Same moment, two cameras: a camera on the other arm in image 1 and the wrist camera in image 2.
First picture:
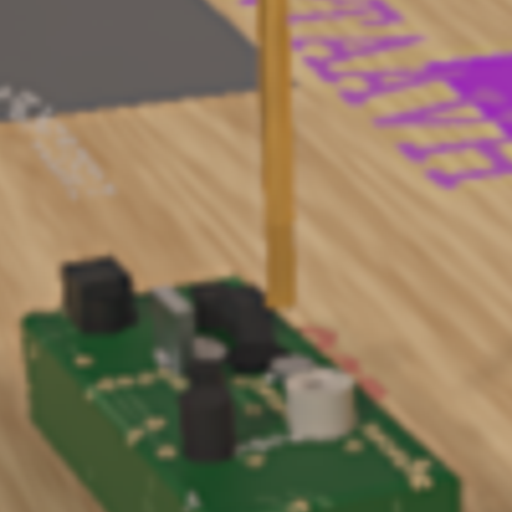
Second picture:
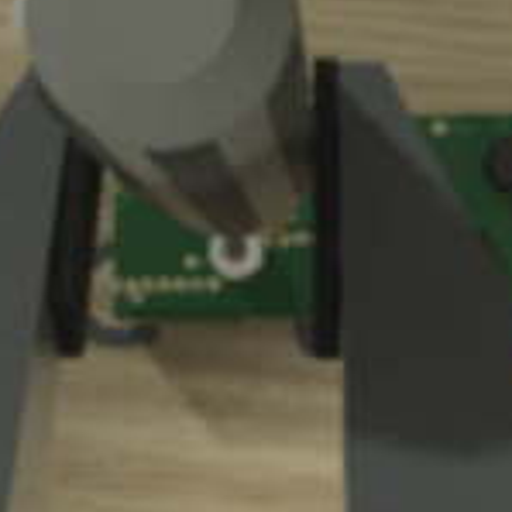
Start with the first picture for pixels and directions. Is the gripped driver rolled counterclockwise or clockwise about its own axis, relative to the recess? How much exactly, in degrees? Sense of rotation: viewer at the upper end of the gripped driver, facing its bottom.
Hard to tell from this view: somewhere between 16° clockwise and 17° counterclockwise. A closer look or another angle would help.
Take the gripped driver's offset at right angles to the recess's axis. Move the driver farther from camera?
No
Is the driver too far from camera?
Yes
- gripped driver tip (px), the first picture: (282, 305)
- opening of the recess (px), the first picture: (319, 382)
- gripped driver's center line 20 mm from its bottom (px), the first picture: (276, 129)
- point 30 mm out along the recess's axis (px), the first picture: (304, 117)
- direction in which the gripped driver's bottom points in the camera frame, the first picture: [-0.05, 0.88, 0.48]
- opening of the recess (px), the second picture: (235, 250)
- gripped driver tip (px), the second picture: (273, 231)
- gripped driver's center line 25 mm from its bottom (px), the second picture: (263, 213)
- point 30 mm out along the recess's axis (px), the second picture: (224, 225)
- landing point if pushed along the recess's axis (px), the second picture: (274, 237)
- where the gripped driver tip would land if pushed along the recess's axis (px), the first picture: (286, 367)
